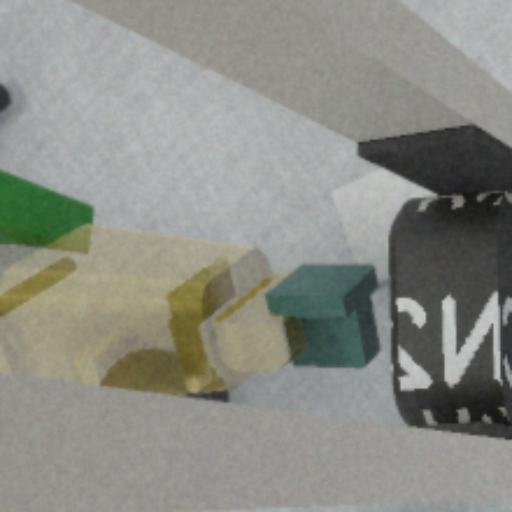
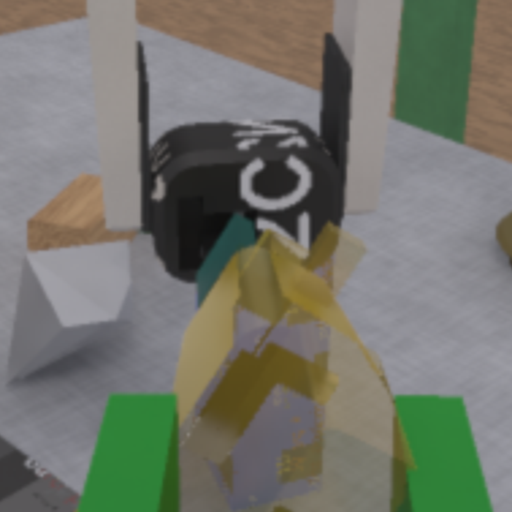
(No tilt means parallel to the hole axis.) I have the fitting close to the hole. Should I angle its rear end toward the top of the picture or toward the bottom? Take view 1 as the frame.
Bottom

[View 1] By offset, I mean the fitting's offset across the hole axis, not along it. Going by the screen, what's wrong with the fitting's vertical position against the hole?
It's low

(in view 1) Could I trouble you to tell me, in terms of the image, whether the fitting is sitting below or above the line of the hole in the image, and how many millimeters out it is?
Below, 4.1 mm

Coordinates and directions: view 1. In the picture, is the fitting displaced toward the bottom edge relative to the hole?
Yes
